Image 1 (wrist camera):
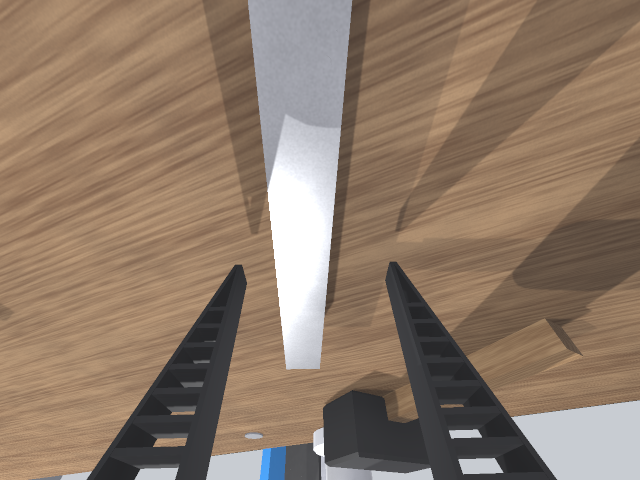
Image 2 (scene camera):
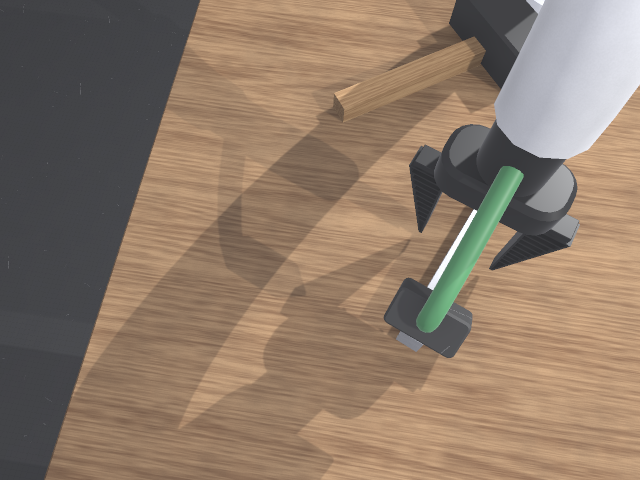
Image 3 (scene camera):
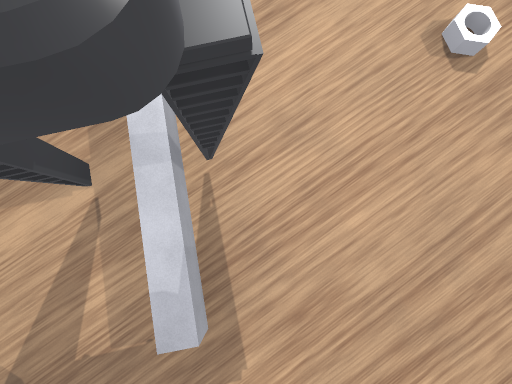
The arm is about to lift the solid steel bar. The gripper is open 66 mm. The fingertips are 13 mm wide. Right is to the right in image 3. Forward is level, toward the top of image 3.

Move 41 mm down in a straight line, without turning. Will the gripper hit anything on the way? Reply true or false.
true
